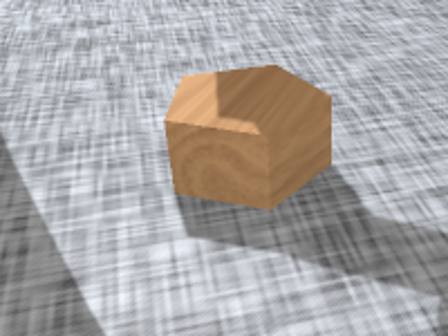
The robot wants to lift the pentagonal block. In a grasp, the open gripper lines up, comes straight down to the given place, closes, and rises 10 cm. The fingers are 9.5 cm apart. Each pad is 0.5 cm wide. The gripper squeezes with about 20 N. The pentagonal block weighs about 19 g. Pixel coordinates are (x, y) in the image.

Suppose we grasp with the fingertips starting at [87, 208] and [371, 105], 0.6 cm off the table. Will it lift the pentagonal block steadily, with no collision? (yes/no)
yes
